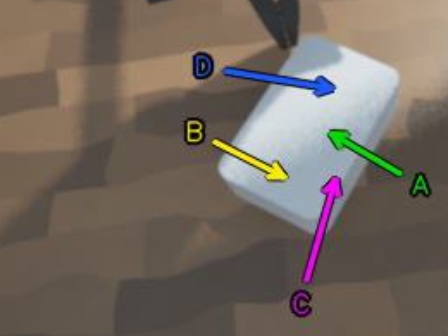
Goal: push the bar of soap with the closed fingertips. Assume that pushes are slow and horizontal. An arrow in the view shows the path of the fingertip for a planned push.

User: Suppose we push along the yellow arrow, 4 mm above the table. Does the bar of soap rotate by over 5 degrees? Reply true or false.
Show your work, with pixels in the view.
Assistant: The push goes from [214, 141] to [283, 176].
In the view, it goes mostly right.
The center of mass is at [315, 131]. Projected to the push's height, it's at [317, 138].
The push's line passes below the center of mass.
Pushing right, below the center of mass, turns it counterclockwise.
Answer: true
